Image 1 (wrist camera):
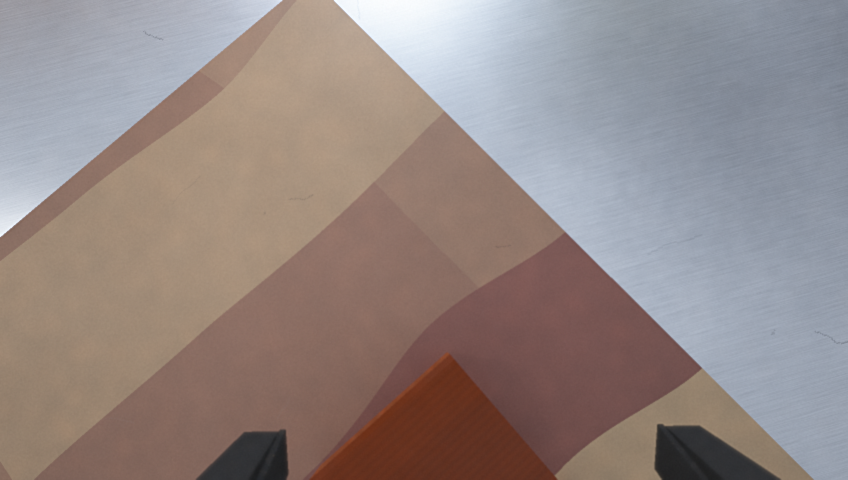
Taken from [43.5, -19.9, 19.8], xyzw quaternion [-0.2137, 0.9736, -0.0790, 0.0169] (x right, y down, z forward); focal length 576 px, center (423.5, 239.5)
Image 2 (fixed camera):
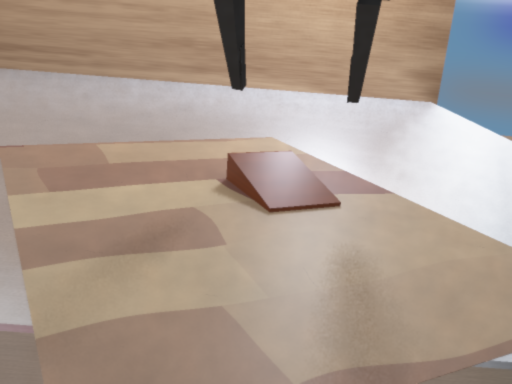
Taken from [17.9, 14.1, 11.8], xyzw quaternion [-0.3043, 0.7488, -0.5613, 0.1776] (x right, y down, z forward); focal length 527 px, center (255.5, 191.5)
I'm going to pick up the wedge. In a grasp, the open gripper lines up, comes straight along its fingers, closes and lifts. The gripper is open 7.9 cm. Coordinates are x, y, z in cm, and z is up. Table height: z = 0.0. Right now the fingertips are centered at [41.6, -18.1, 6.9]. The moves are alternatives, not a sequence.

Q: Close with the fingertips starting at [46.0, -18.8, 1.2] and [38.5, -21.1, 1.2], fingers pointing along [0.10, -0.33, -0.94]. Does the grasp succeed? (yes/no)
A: no

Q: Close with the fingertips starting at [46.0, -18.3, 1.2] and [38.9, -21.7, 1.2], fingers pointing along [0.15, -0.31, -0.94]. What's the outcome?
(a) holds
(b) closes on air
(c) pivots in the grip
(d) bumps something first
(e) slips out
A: e

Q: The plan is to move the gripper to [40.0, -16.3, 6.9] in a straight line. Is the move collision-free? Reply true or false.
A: true
